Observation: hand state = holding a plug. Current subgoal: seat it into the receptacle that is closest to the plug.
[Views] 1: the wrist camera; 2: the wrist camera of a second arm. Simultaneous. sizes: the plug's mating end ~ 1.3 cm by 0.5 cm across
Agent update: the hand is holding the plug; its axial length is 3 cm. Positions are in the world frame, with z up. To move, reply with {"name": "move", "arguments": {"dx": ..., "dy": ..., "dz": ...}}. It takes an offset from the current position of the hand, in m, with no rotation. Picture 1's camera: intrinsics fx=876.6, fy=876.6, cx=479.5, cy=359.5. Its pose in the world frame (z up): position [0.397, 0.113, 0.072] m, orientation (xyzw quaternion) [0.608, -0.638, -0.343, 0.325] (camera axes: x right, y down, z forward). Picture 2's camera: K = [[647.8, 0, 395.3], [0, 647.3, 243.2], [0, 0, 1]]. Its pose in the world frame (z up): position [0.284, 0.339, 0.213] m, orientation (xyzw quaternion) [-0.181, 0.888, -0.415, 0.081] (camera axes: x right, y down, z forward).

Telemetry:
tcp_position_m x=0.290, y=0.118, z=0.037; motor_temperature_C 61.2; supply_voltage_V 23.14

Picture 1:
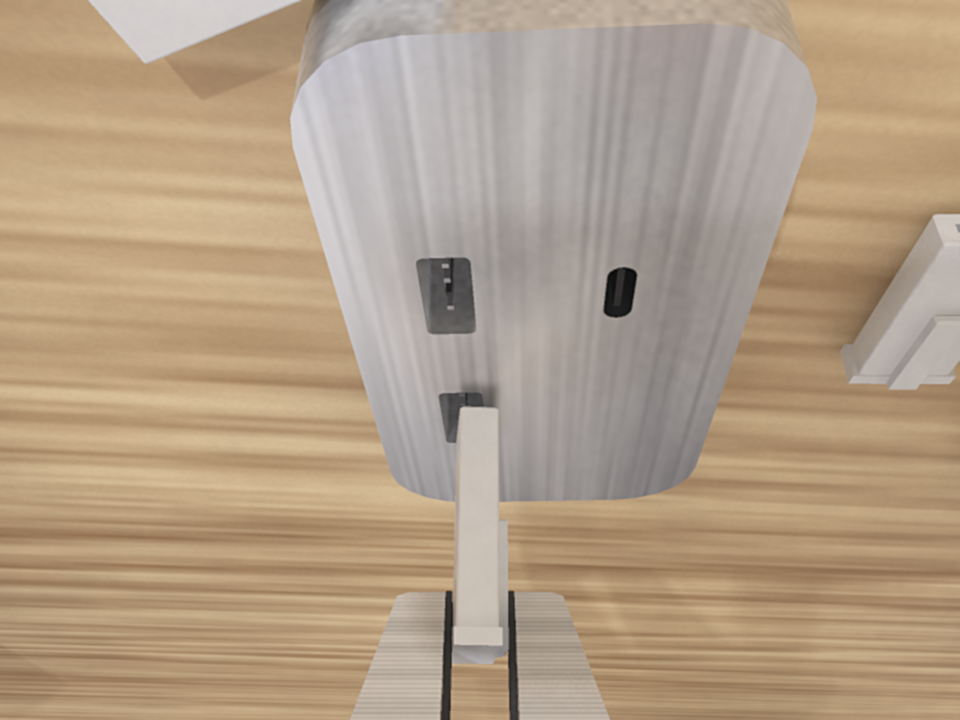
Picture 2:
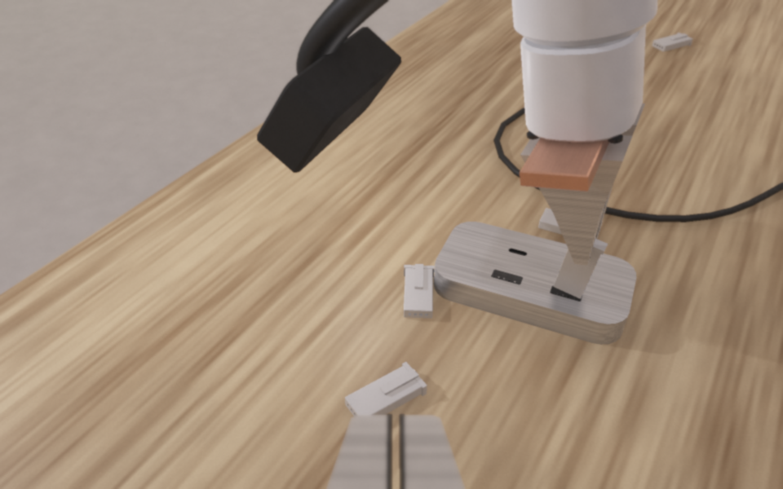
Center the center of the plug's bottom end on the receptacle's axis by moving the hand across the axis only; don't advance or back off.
{"name": "move", "arguments": {"dx": 0.000, "dy": 0.002, "dz": 0.000}}
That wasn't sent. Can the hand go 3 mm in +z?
{"name": "move", "arguments": {"dx": 0.000, "dy": 0.000, "dz": 0.003}}
